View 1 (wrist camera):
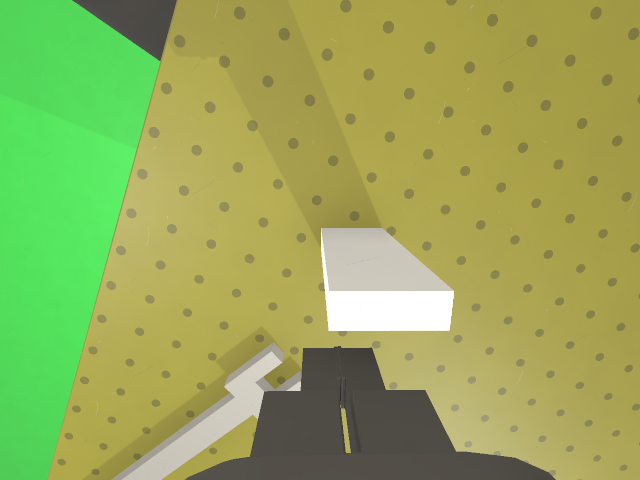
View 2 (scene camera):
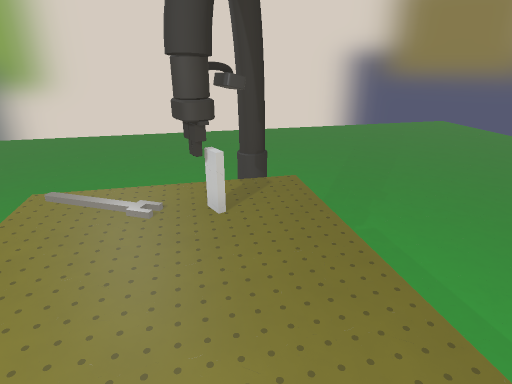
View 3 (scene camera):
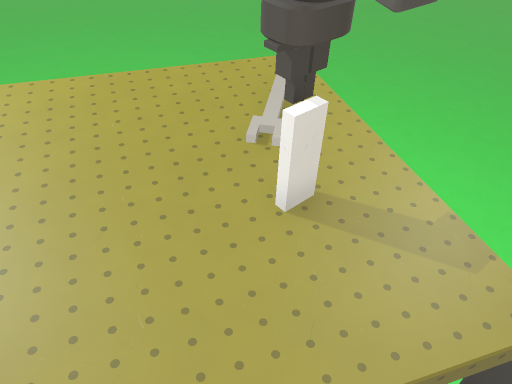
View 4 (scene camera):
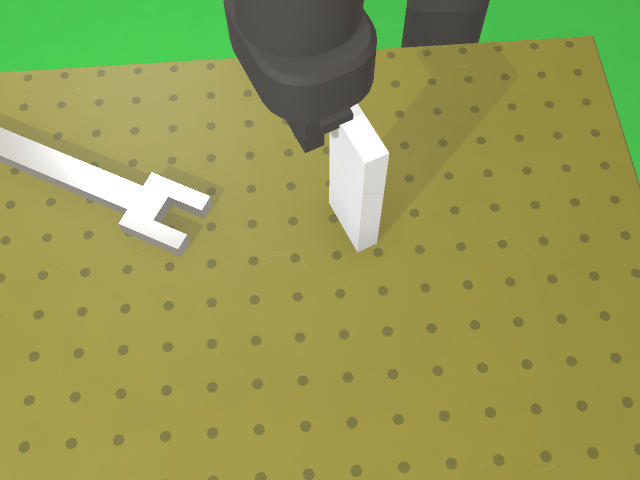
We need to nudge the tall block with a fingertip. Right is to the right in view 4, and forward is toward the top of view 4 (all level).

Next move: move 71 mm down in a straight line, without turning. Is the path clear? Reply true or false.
false
